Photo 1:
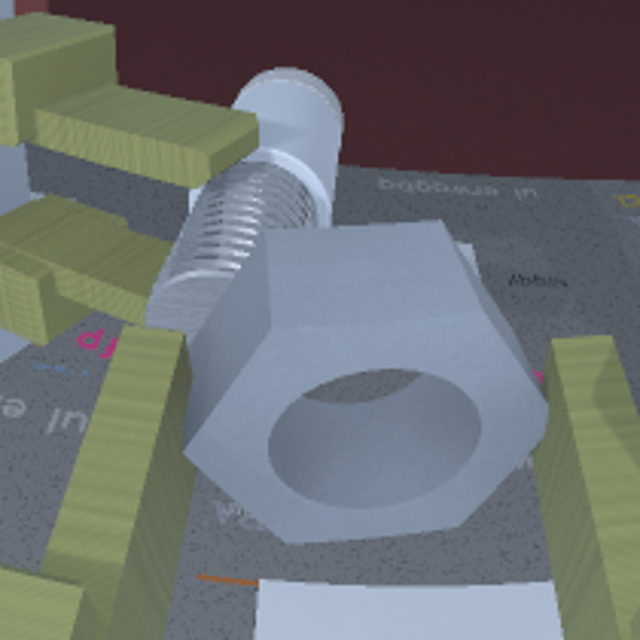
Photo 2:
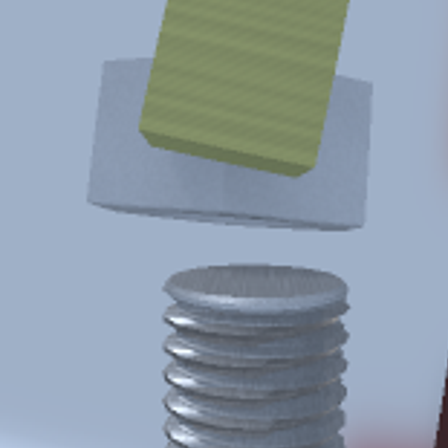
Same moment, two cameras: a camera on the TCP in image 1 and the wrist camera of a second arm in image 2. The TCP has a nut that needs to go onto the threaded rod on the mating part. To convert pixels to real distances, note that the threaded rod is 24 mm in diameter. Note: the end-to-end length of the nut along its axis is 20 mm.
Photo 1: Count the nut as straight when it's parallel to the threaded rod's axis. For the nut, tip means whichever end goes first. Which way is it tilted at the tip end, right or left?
left

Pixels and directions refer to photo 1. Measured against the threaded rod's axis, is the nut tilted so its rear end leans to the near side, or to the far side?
Far side

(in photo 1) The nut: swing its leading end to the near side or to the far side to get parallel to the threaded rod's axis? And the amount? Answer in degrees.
2 degrees to the far side

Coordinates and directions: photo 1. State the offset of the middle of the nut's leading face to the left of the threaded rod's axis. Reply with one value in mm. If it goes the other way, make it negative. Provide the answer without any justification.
-18.4

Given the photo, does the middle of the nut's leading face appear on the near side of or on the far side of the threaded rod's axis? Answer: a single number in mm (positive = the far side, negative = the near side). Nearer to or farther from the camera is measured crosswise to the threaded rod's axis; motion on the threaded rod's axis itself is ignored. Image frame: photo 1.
-7.8

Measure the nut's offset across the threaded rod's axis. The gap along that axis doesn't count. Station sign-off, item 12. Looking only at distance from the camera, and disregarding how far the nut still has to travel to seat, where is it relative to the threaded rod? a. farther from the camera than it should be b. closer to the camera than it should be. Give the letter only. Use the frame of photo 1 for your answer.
b
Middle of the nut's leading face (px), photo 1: (352, 340)
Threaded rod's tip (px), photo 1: (219, 337)
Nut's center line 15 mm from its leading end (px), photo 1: (369, 414)
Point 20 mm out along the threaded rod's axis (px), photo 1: (192, 423)
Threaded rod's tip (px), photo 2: (256, 279)
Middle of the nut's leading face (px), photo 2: (227, 220)
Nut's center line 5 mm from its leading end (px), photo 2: (229, 187)
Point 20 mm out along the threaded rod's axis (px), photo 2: (258, 121)
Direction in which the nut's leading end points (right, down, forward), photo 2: [-0.08, 0.96, -0.25]
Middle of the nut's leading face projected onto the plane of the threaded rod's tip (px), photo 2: (226, 254)
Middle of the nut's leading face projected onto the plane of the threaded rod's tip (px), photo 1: (353, 320)

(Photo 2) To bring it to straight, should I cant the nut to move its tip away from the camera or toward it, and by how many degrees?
Tip away from the camera, 9°

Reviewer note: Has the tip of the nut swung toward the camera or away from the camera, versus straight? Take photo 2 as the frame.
The tip has swung 9° toward the camera.
